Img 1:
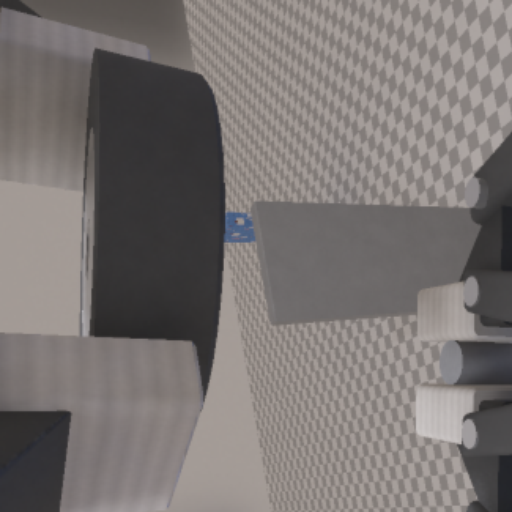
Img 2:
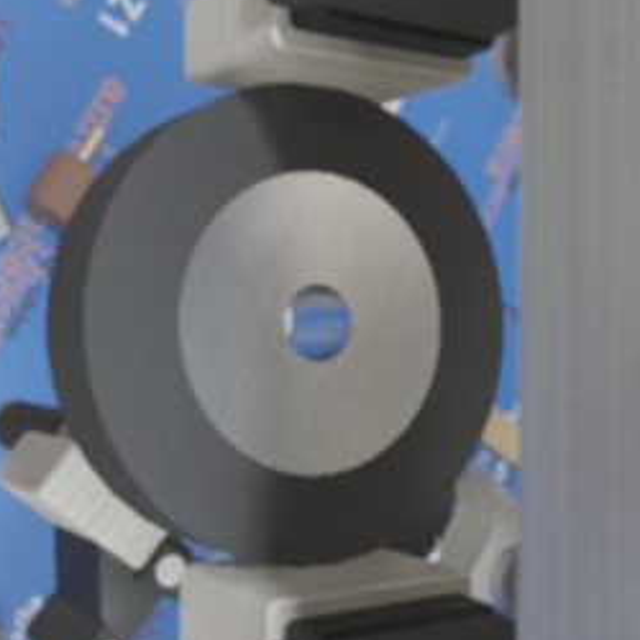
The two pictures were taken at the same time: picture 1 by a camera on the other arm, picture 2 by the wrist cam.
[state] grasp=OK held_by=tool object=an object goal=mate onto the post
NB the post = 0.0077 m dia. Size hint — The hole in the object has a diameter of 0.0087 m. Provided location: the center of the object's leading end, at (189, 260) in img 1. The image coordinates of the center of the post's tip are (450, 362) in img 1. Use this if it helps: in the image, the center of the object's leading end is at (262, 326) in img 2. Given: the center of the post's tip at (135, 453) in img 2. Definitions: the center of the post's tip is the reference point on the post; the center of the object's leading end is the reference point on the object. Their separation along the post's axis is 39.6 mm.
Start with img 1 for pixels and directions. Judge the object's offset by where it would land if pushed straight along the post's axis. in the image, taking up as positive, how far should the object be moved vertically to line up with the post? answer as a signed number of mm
-14 mm

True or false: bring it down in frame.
True

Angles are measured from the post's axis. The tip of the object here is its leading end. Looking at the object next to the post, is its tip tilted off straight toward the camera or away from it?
Its tip is tilted off toward the camera.

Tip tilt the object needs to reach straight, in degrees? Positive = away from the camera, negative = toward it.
+2°

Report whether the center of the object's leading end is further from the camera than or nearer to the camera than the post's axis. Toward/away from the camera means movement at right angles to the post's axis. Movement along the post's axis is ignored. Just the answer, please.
Further

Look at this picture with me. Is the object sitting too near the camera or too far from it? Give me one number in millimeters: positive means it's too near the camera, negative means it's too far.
-14 mm
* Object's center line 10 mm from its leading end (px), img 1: (114, 252)
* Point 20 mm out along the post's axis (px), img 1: (340, 359)
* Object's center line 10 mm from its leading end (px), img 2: (304, 323)
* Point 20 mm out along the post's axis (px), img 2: (194, 468)
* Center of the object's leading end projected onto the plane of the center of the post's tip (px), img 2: (133, 325)
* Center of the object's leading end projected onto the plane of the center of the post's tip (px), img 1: (417, 283)
